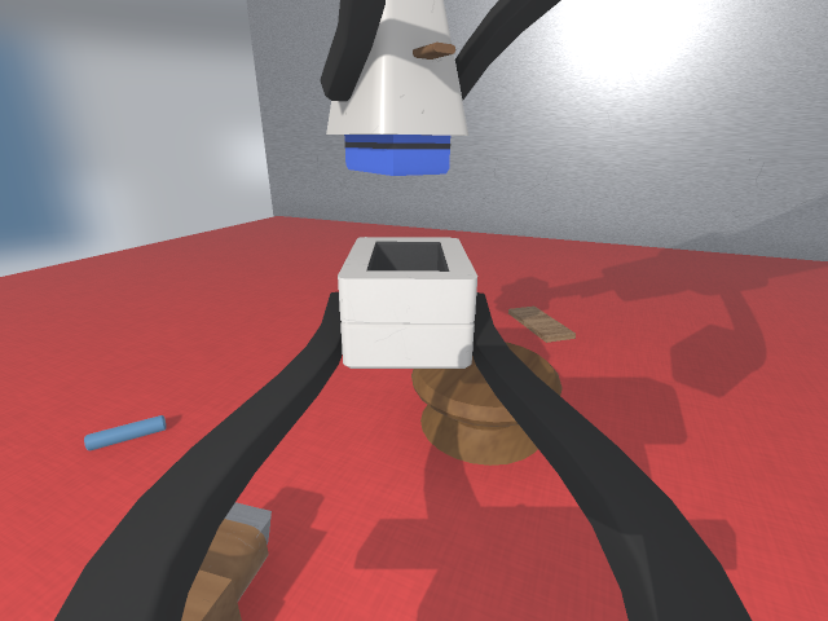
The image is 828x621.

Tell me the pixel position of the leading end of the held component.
(394, 171)

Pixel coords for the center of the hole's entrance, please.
(408, 254)

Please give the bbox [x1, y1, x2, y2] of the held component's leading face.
[348, 168, 446, 176]

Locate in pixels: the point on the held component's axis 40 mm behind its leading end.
(393, 8)

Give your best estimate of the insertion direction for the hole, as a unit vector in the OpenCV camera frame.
[-0.01, 0.93, 0.38]

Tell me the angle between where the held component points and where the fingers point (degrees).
53 degrees

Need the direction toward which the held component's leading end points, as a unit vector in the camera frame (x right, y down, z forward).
[-0.01, 0.93, 0.38]

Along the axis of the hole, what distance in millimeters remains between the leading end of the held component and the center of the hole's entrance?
20.6 mm

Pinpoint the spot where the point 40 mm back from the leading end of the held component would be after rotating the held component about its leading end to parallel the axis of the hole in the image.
(393, 8)

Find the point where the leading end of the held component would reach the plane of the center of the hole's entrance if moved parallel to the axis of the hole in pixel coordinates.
(395, 241)

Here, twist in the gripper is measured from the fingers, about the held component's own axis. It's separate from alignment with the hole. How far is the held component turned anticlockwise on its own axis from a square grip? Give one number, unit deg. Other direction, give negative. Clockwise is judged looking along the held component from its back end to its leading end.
0

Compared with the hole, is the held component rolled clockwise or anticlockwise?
anticlockwise

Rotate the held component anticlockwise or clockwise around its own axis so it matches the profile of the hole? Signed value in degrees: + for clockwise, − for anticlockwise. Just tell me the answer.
32

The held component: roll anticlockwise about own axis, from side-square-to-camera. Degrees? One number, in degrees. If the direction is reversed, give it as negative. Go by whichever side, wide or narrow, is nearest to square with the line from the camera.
30

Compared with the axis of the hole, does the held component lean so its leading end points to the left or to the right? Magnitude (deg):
0 degrees

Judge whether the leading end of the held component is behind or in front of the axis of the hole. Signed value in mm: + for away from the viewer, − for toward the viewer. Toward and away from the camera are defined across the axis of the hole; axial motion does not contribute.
16.5

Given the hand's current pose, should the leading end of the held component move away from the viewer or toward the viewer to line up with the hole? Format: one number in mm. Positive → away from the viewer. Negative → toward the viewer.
-16.5

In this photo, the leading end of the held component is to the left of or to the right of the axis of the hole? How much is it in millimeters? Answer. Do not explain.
left, 3.8 mm

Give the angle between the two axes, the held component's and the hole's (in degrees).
0 degrees
